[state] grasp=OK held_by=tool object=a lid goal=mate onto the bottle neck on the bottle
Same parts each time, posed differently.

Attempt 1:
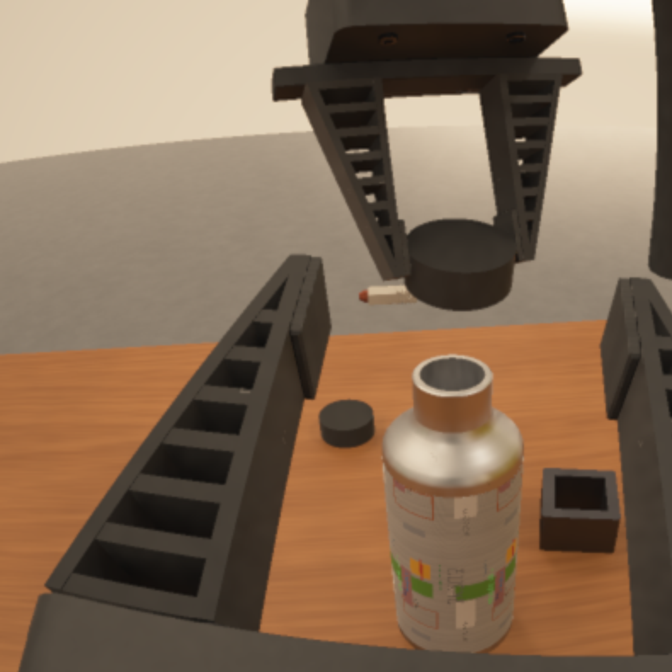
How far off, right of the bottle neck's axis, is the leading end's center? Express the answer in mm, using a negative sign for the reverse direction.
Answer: 1.6
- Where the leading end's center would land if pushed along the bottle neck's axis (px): [457, 380]
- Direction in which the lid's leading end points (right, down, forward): [-0.08, 0.81, 0.58]
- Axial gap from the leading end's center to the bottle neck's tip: 31.9 mm

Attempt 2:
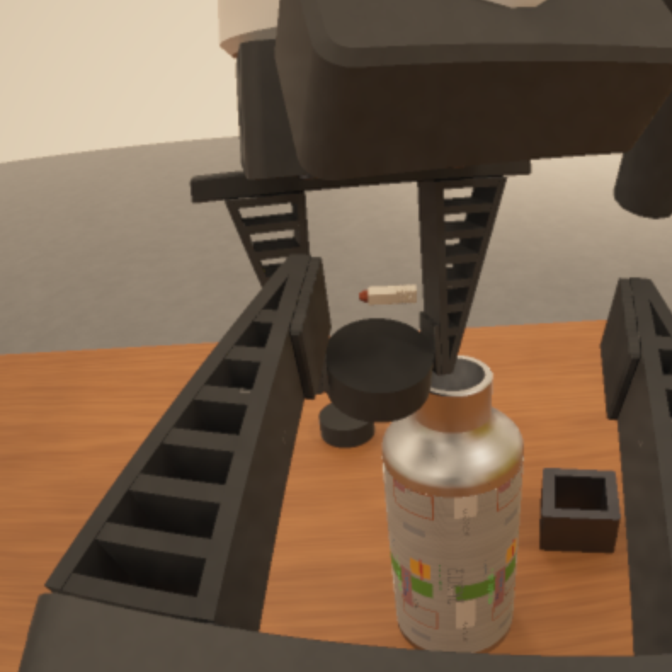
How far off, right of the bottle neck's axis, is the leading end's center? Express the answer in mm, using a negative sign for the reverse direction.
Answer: -21.7
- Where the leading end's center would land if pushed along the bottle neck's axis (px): [378, 397]
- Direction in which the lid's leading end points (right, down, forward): [-0.13, 0.76, 0.63]
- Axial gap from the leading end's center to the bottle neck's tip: 4.5 mm

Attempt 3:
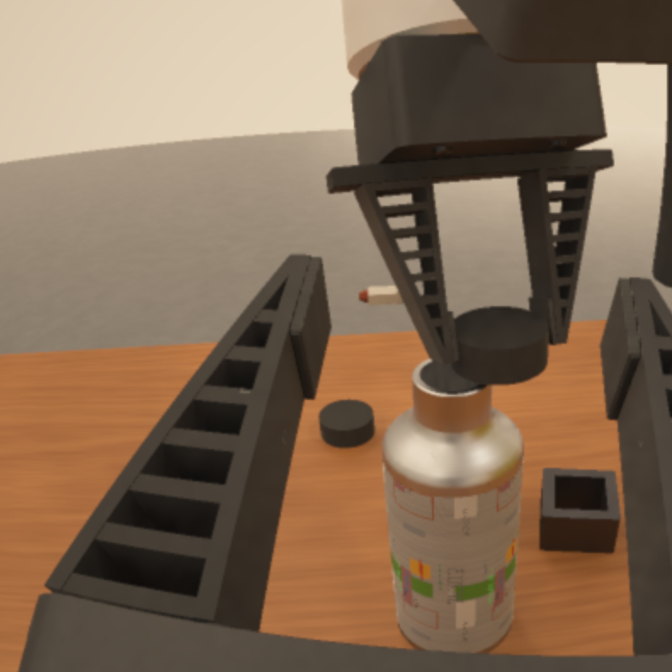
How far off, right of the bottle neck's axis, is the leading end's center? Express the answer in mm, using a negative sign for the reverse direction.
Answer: 14.2
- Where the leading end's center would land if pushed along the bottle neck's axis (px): [499, 366]
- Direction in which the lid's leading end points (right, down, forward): [0.02, 0.90, 0.43]
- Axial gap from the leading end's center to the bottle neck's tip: 1.7 mm

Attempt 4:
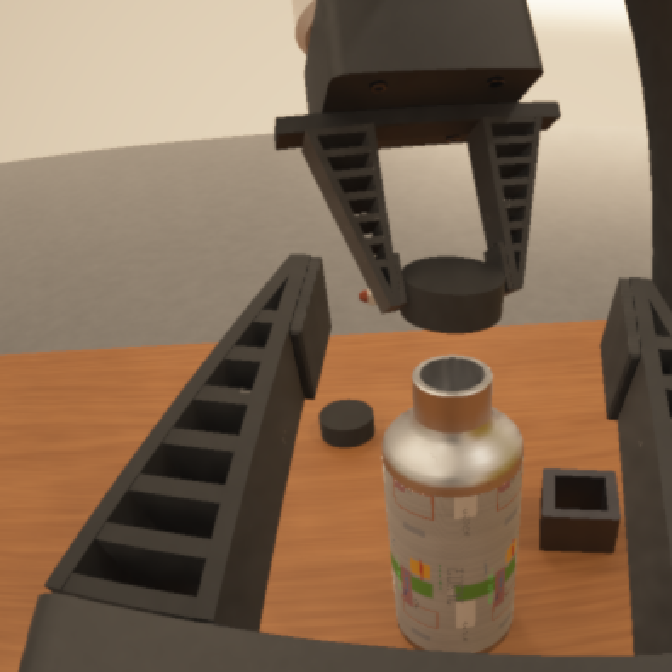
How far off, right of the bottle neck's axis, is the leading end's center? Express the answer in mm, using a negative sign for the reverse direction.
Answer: -0.3
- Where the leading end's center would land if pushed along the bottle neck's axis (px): [451, 368]
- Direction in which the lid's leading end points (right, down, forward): [-0.07, 0.90, 0.43]
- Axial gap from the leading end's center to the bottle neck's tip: 19.1 mm

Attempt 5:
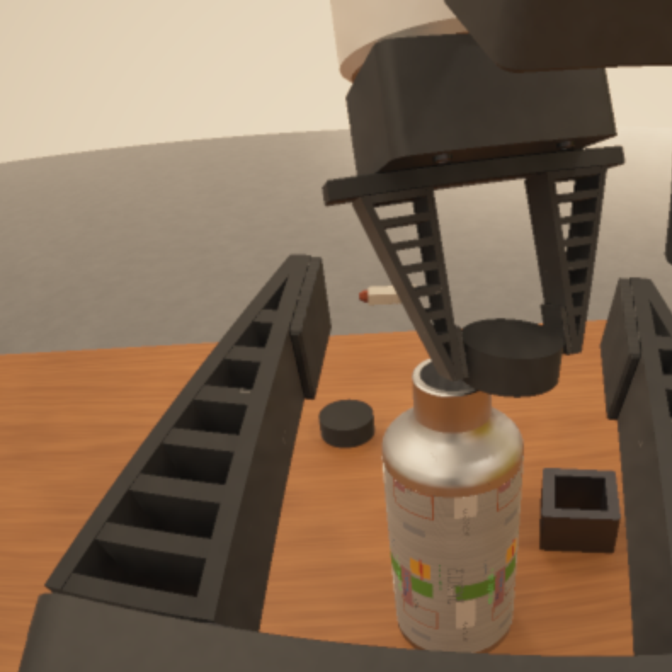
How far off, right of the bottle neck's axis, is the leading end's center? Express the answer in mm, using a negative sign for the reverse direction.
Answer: 16.5
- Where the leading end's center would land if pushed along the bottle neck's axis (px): [507, 383]
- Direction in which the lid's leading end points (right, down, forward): [-0.08, 0.93, 0.36]
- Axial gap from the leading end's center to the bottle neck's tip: 3.0 mm

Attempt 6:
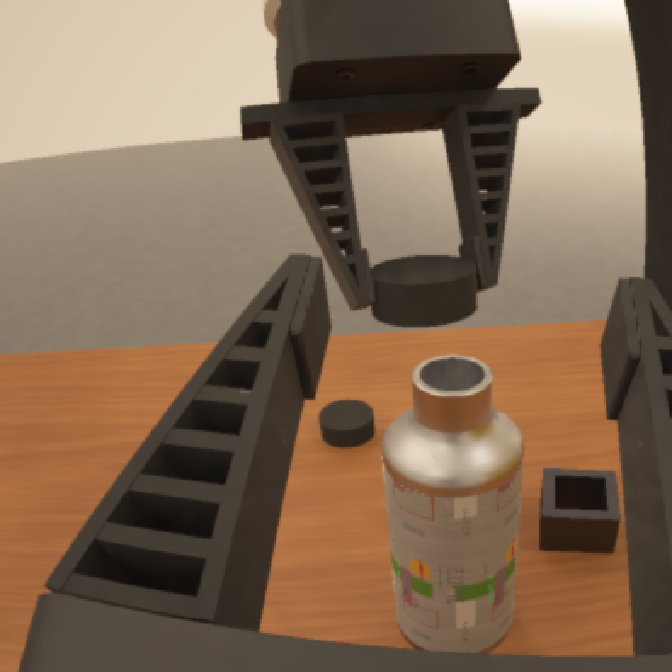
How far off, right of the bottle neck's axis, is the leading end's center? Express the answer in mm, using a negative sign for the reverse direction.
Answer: -7.8
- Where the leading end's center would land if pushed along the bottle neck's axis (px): [426, 381]
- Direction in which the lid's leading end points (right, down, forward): [0.03, 0.94, 0.35]
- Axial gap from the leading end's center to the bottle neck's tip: 23.5 mm

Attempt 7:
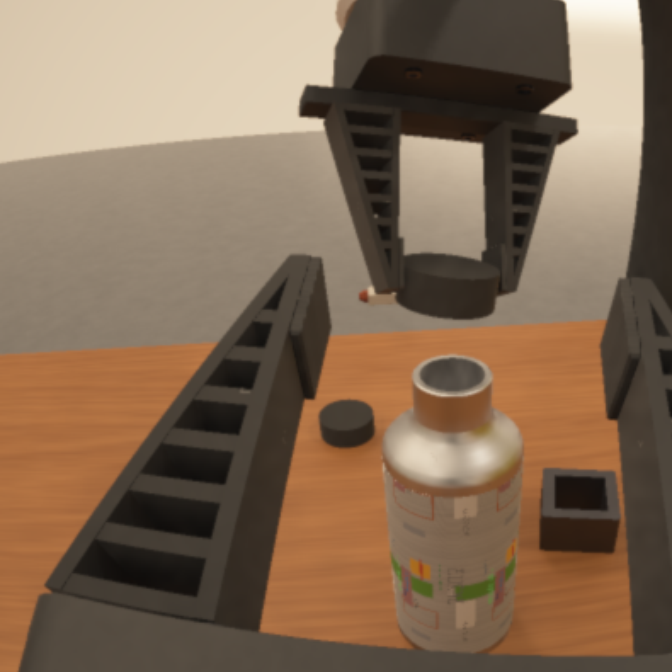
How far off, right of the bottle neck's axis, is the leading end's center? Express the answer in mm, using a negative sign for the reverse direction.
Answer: -2.1
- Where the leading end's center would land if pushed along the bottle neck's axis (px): [445, 361]
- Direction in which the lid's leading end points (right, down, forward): [-0.14, 0.94, 0.30]
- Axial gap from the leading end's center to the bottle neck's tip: 19.7 mm

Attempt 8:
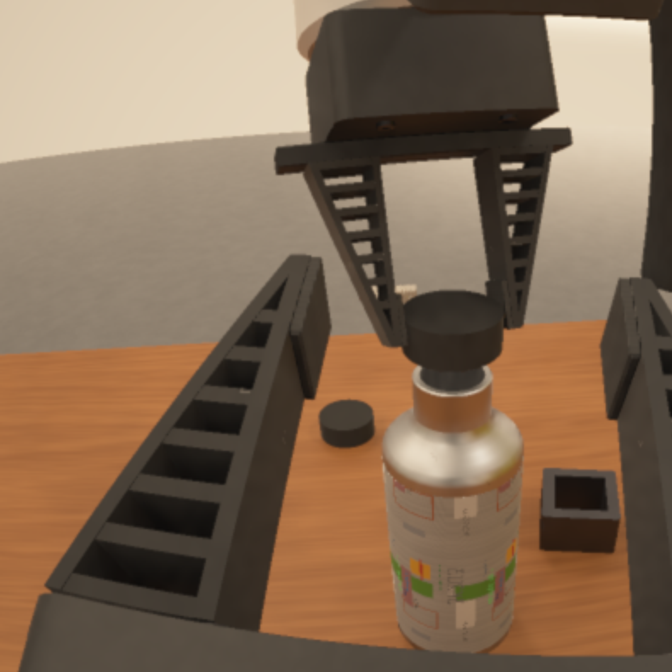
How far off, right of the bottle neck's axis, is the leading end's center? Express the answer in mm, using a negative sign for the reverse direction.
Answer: 0.0
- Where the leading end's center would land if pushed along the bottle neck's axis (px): [452, 373]
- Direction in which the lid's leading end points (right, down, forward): [-0.02, 0.89, 0.45]
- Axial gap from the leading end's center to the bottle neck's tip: 9.2 mm
